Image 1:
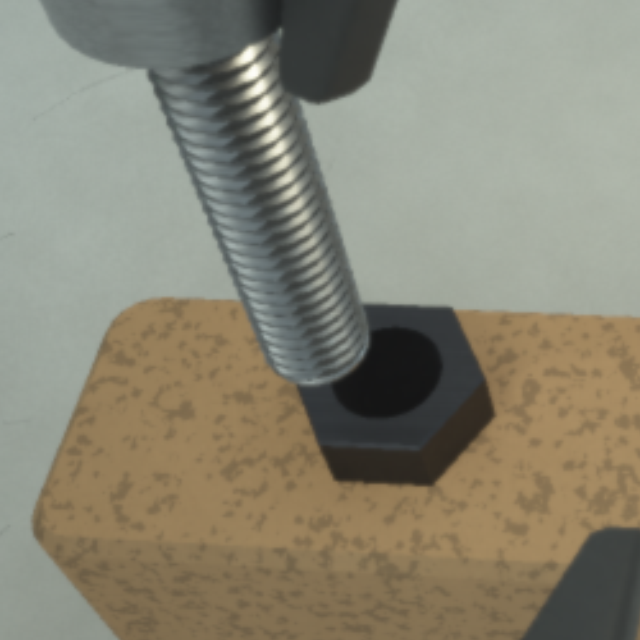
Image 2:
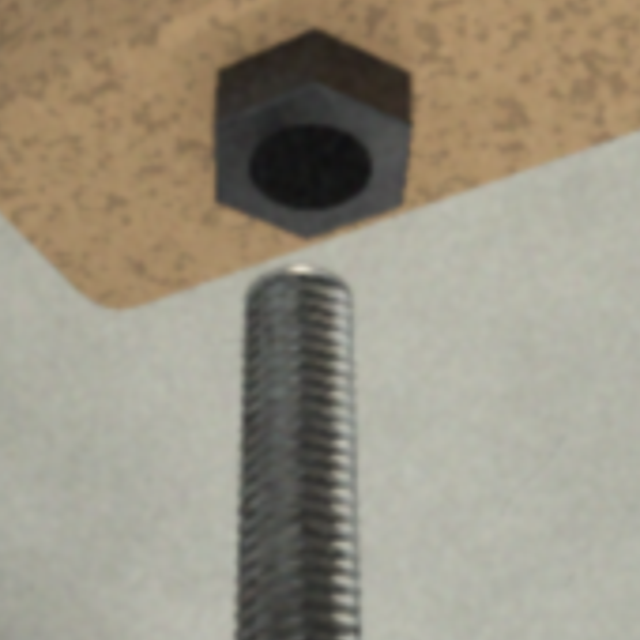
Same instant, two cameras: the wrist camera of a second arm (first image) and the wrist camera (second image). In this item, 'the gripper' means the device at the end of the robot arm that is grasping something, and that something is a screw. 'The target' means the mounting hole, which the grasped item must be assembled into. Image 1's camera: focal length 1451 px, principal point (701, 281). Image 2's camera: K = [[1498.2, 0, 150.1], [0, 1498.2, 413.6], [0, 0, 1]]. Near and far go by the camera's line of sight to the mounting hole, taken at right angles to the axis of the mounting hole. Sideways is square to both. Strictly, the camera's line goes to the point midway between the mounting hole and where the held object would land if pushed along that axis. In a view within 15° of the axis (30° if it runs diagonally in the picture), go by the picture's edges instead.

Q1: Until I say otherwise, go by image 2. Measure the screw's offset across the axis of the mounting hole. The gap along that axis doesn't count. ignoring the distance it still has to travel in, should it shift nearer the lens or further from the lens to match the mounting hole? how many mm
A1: nearer the lens, 6.6 mm
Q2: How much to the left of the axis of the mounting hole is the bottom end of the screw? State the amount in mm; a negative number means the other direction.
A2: 0.9
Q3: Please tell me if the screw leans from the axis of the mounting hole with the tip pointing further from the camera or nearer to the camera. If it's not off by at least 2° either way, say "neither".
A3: neither
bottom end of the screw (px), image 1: (318, 344)
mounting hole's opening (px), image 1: (386, 371)
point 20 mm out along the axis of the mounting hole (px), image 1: (349, 269)
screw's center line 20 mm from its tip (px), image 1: (276, 228)
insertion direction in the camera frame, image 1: [0.04, 0.62, 0.79]
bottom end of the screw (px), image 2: (298, 298)
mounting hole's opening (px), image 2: (310, 168)
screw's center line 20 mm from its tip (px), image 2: (298, 451)
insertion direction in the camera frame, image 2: [0.08, -0.82, 0.57]
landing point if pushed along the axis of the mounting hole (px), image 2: (301, 210)
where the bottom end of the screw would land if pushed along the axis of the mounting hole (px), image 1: (344, 407)
